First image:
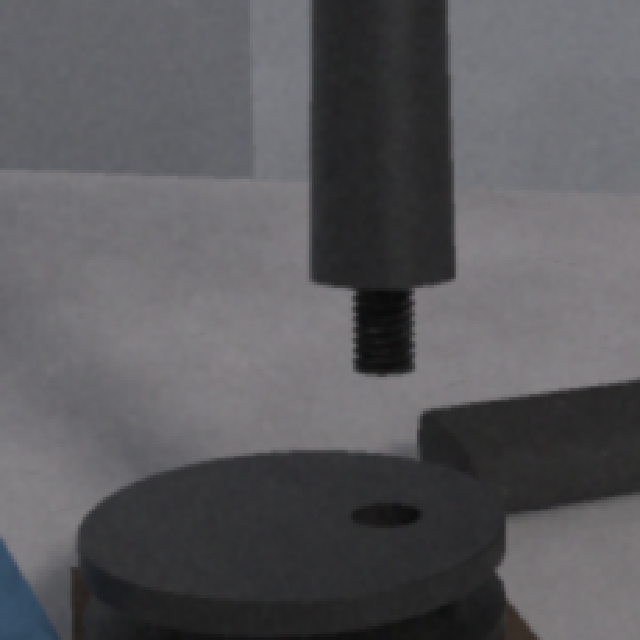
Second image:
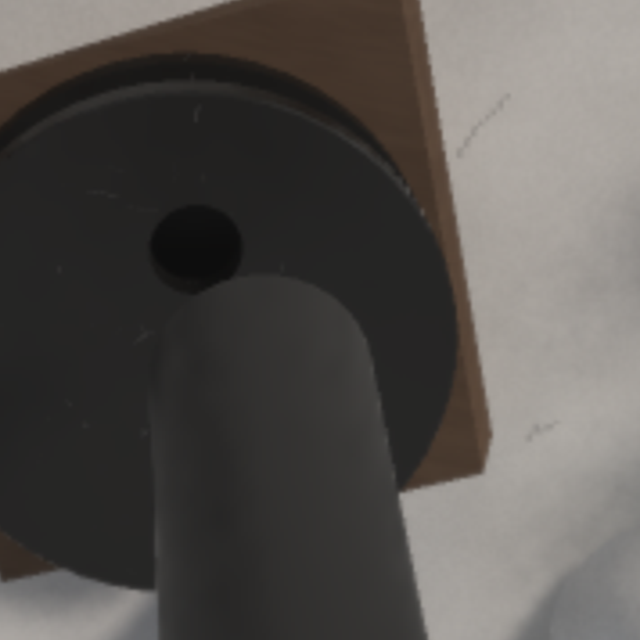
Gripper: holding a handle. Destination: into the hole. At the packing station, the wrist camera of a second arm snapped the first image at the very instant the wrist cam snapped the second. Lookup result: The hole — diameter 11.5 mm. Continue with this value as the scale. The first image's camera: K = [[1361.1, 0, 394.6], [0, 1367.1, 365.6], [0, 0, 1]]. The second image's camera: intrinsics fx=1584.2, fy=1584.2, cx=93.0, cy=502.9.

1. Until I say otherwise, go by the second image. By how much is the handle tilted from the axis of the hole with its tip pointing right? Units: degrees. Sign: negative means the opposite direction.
2
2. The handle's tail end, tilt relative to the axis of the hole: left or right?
left
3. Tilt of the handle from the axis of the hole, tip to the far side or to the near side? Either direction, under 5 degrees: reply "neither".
neither
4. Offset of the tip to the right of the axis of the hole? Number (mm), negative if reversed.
5.1
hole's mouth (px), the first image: [386, 515]
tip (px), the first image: [384, 370]
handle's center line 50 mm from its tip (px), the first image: [379, 33]
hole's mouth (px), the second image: [195, 250]
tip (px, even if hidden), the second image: [253, 327]
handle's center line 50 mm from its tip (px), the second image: [281, 560]
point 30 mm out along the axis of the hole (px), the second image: [207, 347]
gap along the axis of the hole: 25.5 mm
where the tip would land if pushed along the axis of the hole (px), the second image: [238, 247]
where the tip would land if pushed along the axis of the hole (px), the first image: [388, 526]
